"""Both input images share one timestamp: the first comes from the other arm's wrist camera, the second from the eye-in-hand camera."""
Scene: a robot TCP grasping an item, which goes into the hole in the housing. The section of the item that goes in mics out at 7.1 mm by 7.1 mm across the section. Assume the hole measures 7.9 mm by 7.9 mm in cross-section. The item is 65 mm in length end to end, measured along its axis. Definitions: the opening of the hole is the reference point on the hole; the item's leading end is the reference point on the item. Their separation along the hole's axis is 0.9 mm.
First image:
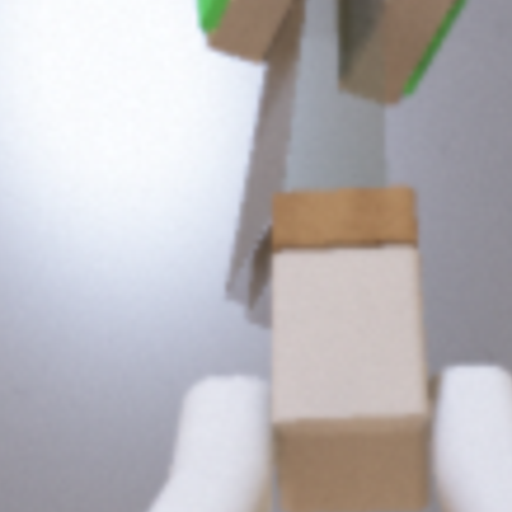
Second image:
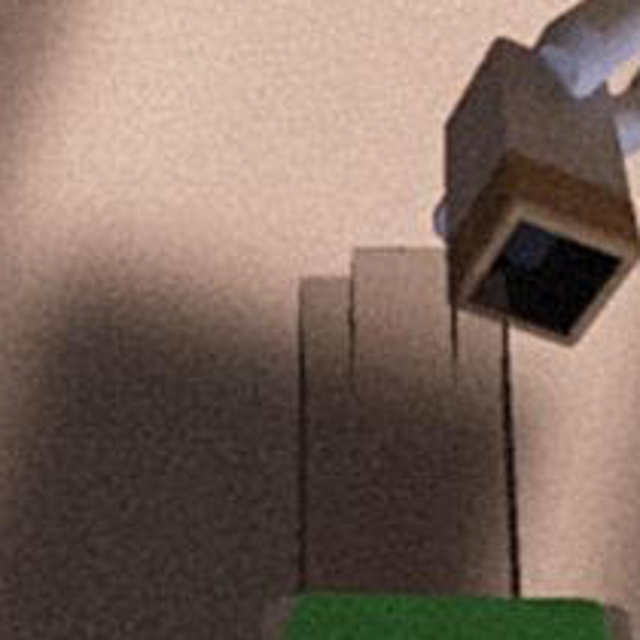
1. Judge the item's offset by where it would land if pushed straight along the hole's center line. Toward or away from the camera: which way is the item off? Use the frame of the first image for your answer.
Away from the camera
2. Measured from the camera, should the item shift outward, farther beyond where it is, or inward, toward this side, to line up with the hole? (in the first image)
Inward
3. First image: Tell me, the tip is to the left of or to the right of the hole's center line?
left
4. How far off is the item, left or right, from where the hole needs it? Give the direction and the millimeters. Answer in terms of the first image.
3.8 mm left
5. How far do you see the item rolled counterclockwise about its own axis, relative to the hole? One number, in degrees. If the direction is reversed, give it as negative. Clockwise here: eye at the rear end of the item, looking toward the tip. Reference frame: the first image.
+25
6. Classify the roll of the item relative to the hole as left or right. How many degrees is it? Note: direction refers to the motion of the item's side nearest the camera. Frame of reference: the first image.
25° right
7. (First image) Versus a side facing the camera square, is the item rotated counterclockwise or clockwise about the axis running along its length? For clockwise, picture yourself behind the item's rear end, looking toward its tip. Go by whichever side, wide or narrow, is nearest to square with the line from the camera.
counterclockwise
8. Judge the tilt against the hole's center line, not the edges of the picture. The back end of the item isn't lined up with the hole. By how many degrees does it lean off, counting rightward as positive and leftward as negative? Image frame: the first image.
+4°
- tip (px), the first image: (300, 310)
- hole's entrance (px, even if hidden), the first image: (345, 235)
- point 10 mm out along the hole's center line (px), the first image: (342, 148)
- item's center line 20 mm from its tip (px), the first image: (314, 144)
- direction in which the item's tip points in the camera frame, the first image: [-0.06, 0.77, -0.64]
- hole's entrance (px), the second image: (544, 280)
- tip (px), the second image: (402, 284)
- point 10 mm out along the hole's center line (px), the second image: (555, 378)
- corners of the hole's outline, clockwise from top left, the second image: (522, 224), (618, 260), (565, 333), (472, 299)
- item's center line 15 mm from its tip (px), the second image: (405, 430)
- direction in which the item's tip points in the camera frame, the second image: [-0.04, -0.54, 0.84]
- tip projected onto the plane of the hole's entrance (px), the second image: (402, 276)
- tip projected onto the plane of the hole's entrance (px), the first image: (300, 318)
